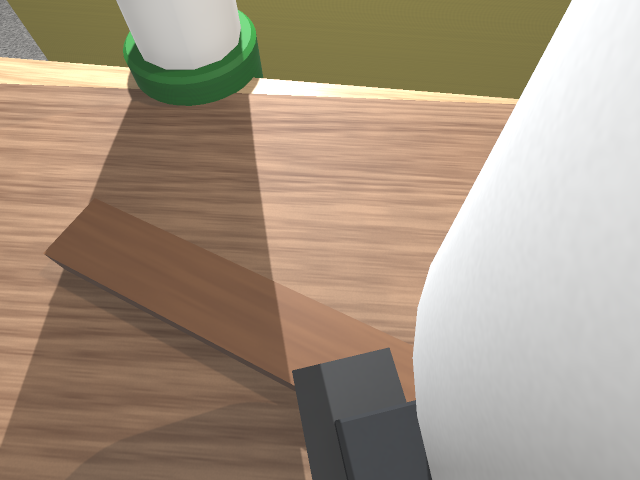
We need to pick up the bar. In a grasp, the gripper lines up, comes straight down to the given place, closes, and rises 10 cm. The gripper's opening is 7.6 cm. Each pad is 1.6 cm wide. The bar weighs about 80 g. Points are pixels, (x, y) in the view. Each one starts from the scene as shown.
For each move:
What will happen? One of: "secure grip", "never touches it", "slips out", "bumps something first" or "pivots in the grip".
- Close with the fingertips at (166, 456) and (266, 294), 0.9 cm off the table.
bumps something first
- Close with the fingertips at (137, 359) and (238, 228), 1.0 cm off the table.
secure grip
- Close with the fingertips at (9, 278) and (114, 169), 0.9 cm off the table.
never touches it
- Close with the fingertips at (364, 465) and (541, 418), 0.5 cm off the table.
slips out
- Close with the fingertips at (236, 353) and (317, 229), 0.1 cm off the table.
bumps something first
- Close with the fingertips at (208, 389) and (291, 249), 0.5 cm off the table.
secure grip
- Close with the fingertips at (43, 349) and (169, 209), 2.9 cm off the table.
never touches it
